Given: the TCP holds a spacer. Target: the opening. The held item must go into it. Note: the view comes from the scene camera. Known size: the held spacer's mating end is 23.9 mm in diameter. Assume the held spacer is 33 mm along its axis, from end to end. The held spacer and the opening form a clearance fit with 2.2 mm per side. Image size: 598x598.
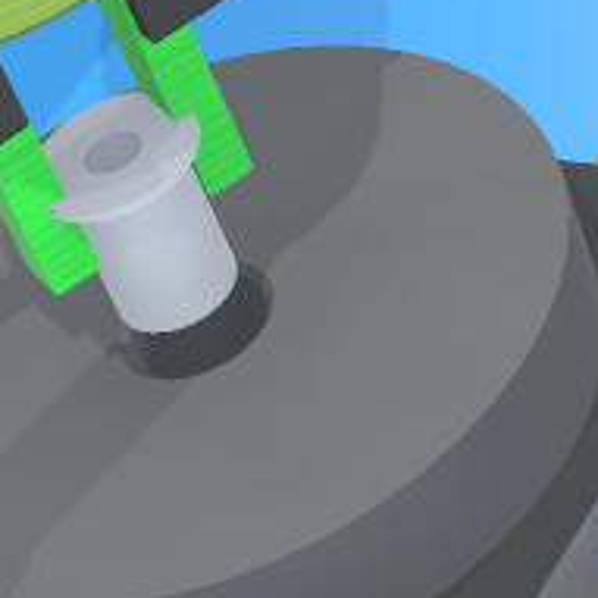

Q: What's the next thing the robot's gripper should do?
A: It's lined up and straight, so push it straight in.
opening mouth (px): [195, 319]
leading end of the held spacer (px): [177, 287]
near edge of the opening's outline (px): [215, 361]
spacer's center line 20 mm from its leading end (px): [139, 207]
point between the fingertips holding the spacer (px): [142, 223]
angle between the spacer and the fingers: 5°
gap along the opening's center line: 8.8 mm
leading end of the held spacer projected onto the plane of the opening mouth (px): [193, 320]
